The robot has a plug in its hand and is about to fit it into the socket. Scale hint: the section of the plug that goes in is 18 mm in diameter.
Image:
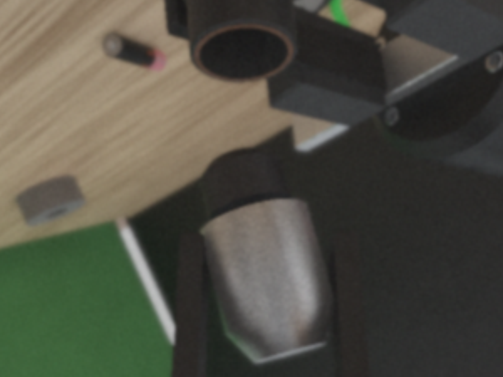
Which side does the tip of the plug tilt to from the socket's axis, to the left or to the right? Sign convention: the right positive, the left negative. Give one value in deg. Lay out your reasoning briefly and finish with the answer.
Tip at (236, 160)
30 mm back along its center line: (273, 294)
If it were straight, that would be at (244, 298)
The difference has a component of 29.7 px to the right
At about 4.9 px/mm, that's 29.7 / 4.9 = 6.1 mm
Its back end leans asin(6.1 / 30) = 12° that way, so its tip points to the left
So: -12
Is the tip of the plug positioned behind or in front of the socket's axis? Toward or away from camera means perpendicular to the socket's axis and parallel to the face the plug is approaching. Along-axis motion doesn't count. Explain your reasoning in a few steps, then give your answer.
Tip at (236, 160), socket at (243, 55)
Gap along the axis ≈ 19.9 mm
Pushed straight in, it lands at (232, 76)
Its miss has a component of 21.1 px away from the viewer
Scale that way ≈ 2.58 px/mm
Offset = 21.1 / 2.58 = 8.2 mm
So: behind
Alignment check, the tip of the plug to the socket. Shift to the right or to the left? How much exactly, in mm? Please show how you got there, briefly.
Tip at (236, 160), socket at (243, 55)
Gap along the axis ≈ 19.9 mm
Pushed straight in, it lands at (232, 76)
Its miss has a component of 12.9 px to the left
Scale that way ≈ 4.66 px/mm
Offset = 12.9 / 4.66 = 2.8 mm
So: 2.8 mm right
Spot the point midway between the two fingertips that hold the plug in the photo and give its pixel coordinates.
(268, 245)
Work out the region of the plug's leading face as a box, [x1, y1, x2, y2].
[208, 146, 264, 173]
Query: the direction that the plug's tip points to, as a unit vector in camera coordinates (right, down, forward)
[-0.26, -0.95, 0.20]
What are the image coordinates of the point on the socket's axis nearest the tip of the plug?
(249, 143)
